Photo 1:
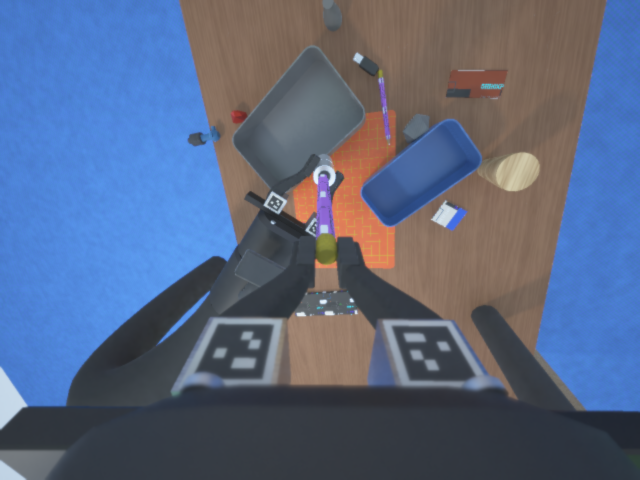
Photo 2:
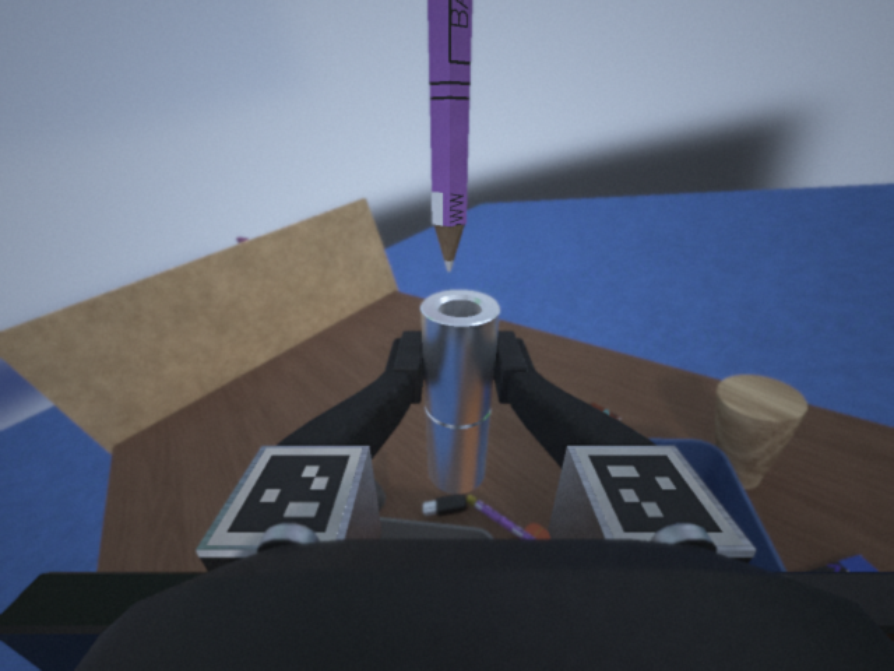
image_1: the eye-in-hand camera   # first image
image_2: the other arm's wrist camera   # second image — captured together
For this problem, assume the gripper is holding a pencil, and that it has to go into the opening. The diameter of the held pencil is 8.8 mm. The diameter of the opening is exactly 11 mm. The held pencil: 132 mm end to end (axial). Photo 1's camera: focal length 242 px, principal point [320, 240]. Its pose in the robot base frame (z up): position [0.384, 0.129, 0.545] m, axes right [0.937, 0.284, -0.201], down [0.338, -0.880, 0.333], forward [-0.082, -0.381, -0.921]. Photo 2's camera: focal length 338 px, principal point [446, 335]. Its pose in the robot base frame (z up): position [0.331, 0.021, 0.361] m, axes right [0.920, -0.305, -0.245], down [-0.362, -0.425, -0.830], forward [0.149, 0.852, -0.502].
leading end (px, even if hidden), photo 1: [323, 175]
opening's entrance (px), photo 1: [324, 176]
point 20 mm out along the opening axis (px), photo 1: [324, 182]
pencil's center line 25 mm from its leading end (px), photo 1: [323, 183]
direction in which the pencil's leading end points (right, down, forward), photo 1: [0.00, -0.47, 0.88]
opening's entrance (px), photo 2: [460, 305]
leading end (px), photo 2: [449, 270]
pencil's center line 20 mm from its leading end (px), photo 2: [449, 182]
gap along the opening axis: 8.5 mm
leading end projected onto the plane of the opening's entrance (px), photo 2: [448, 302]
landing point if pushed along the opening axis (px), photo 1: [322, 173]

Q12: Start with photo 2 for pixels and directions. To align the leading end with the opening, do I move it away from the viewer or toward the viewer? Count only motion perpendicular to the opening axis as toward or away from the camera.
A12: toward

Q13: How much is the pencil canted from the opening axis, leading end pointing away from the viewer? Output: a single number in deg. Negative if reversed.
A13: 0

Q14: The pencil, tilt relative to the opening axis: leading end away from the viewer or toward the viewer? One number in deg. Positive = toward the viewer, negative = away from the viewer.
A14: 0

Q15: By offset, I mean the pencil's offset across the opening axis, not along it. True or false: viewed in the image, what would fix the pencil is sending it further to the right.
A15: True

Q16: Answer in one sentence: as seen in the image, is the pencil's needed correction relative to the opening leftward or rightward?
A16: Its needed correction is rightward.
